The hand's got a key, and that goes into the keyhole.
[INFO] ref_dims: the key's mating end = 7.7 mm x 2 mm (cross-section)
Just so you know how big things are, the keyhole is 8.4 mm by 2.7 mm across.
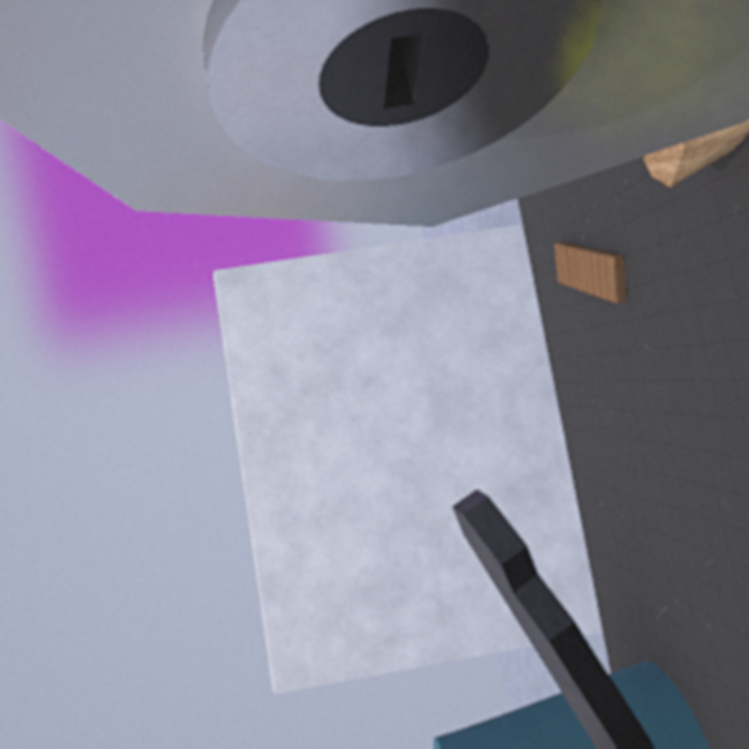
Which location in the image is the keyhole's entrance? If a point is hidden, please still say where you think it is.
(403, 73)
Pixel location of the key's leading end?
(469, 501)
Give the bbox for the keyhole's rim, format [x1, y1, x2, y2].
[383, 32, 426, 108]
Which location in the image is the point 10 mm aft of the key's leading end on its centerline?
(551, 632)
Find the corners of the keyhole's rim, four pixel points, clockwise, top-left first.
(390, 37), (426, 32), (414, 104), (383, 108)
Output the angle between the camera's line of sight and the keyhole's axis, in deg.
52
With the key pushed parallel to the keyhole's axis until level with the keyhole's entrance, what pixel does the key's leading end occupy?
(373, 94)
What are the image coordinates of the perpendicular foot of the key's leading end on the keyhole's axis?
(512, 489)
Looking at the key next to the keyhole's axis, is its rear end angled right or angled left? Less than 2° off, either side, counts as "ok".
Right
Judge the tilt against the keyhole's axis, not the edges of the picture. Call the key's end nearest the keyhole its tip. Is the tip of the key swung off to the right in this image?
No.
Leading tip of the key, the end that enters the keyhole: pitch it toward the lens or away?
Away
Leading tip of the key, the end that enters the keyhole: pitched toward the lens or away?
Toward the lens
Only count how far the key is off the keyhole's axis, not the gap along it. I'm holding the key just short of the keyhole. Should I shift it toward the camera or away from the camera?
I should shift it toward the camera.
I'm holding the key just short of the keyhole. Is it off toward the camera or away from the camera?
It's off away from the camera.
